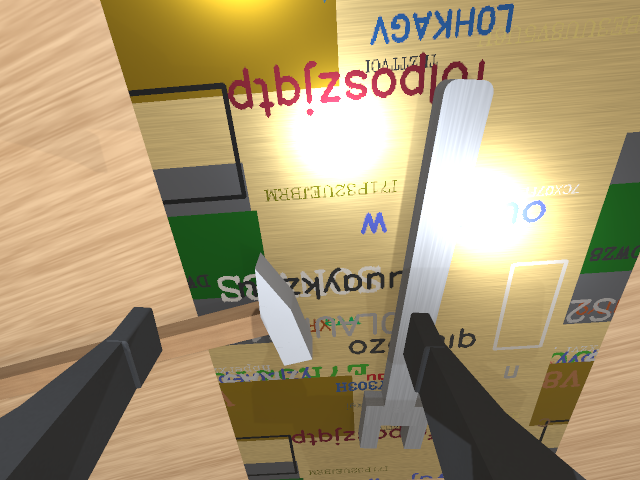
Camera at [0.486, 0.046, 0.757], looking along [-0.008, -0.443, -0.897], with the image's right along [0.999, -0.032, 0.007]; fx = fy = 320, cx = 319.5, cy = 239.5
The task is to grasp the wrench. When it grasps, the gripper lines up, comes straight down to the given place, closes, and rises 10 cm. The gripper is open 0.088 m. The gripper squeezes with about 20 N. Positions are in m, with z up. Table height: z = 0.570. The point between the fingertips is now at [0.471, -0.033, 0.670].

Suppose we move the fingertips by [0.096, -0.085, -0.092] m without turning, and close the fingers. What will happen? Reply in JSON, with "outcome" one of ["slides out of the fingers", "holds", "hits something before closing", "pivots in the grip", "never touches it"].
{"outcome": "holds"}

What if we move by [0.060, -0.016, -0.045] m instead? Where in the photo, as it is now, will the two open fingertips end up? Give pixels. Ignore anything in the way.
[326, 287] and [500, 291]

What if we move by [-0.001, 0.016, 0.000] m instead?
[141, 292] and [406, 298]
